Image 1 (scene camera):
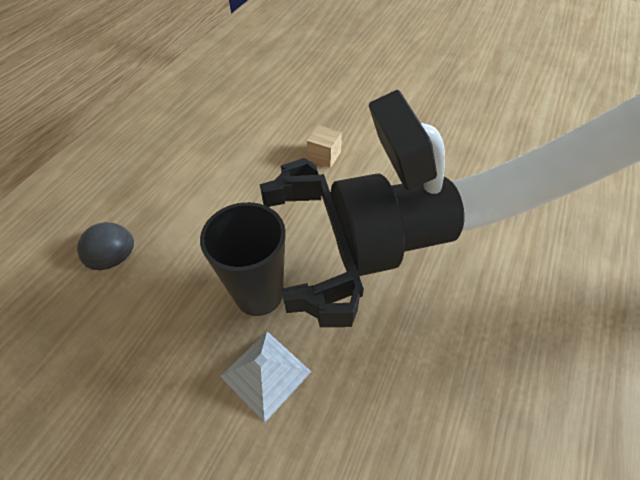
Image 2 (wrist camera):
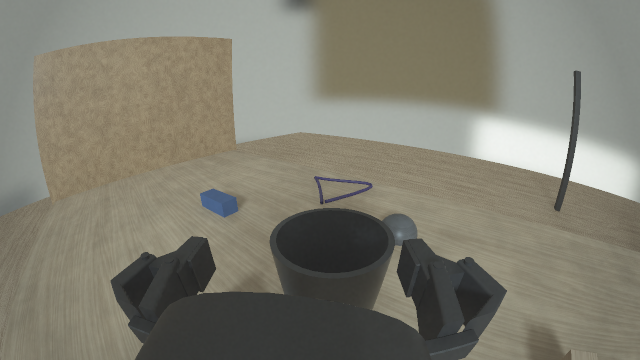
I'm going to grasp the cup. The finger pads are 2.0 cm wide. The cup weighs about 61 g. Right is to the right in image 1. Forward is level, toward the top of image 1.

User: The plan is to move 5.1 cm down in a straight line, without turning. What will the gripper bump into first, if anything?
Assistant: Nothing
